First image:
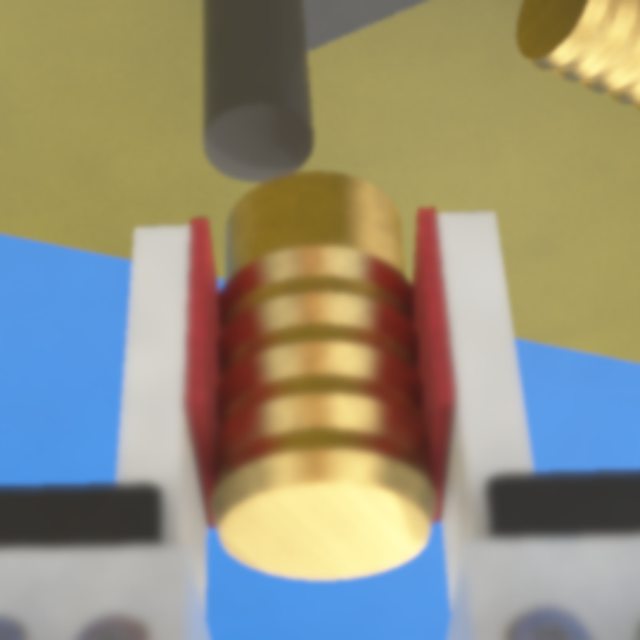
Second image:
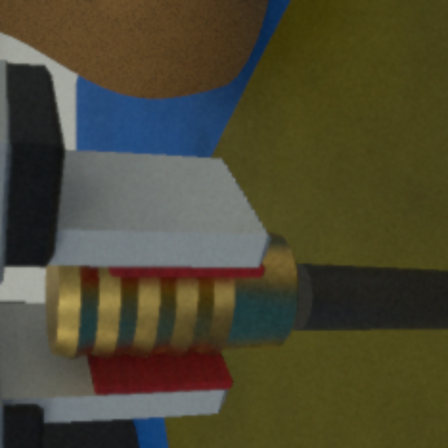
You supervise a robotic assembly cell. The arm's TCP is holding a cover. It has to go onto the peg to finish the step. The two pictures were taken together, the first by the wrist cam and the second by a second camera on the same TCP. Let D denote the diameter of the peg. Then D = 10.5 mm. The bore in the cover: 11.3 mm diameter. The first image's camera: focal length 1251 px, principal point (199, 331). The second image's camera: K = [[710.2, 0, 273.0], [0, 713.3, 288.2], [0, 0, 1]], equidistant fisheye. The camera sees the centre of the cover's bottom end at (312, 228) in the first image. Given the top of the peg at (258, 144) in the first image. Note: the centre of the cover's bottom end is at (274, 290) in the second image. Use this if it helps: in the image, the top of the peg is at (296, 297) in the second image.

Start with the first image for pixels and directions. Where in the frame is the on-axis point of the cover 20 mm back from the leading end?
(319, 408)
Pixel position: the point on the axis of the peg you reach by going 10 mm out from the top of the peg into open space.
(262, 224)
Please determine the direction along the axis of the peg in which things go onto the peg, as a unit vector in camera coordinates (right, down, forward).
[0.00, -0.81, 0.59]
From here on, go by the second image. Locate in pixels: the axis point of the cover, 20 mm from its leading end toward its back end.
(139, 290)
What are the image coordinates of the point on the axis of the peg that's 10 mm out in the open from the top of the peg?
(237, 295)
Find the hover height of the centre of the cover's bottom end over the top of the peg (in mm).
7
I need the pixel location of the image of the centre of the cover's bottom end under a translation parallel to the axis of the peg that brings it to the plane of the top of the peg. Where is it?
(316, 291)
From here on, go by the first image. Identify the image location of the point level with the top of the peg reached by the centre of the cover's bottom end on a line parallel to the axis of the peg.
(308, 175)
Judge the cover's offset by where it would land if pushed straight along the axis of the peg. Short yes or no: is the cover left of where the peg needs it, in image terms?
No
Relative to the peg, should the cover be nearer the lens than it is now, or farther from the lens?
Nearer
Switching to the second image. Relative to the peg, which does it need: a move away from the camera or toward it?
away
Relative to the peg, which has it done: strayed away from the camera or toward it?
toward
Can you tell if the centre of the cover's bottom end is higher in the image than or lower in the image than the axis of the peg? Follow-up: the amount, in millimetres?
1 mm higher
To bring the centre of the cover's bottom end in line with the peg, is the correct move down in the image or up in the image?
down
